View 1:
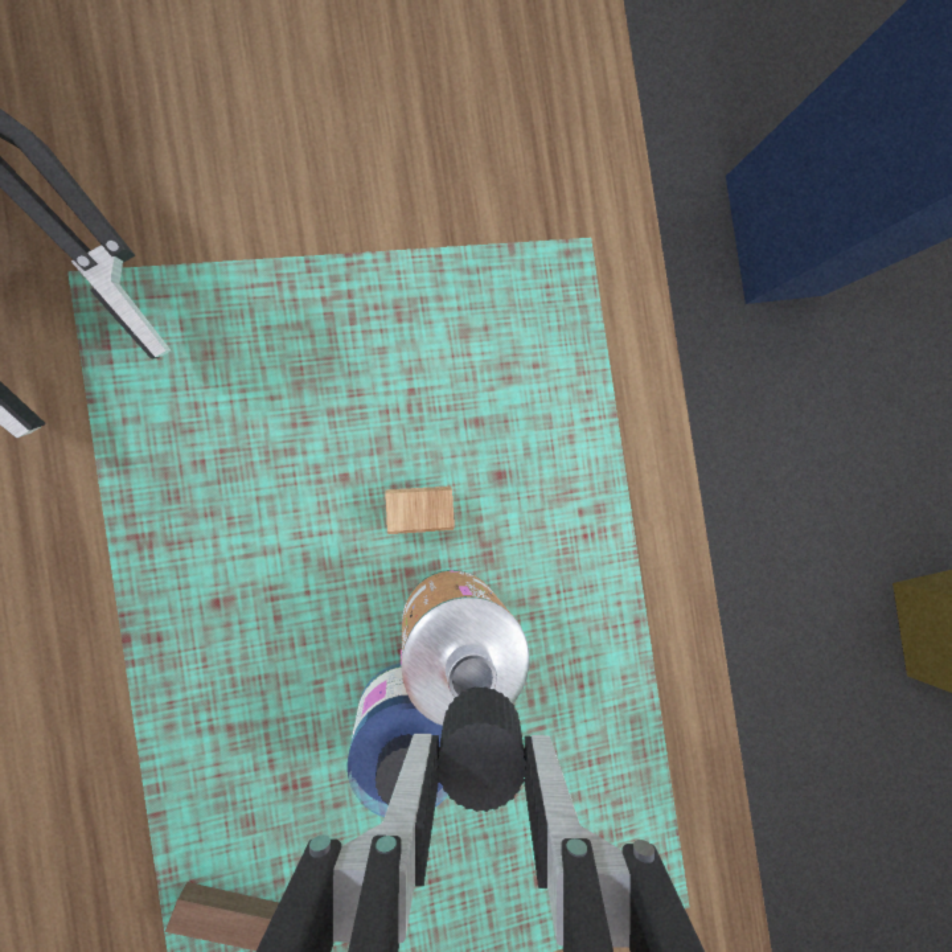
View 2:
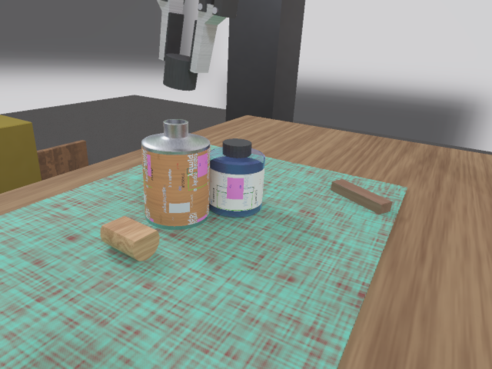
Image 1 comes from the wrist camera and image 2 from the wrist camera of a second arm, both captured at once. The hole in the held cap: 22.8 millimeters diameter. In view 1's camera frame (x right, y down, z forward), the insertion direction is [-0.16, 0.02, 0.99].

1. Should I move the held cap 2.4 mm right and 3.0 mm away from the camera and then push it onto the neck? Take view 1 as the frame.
Not yet. That move goes the wrong way. Tilt the held cap's back end 10 degrees right, pivoting on its leading end. Move the held cap 2.4 mm right and 3.0 mm toward the camera. Then slide it straight on.
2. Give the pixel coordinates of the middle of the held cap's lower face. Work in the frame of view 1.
(481, 724)
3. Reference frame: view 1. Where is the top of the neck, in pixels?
(472, 679)
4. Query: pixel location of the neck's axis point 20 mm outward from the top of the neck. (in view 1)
(480, 700)
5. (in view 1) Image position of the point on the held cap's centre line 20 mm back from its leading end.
(481, 758)
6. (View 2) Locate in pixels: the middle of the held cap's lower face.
(179, 86)
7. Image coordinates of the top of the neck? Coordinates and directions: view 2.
(175, 121)
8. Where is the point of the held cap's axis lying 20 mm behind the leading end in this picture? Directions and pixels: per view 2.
(182, 62)
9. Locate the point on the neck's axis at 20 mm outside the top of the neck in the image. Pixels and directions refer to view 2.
(175, 99)
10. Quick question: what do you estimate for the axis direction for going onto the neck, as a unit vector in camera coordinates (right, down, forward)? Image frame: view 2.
[-0.05, 0.92, 0.38]
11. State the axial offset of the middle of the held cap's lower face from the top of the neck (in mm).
31.4 mm
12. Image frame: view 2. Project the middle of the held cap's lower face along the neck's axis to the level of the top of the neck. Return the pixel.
(179, 121)
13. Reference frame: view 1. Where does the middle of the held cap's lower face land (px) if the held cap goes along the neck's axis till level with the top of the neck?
(469, 687)
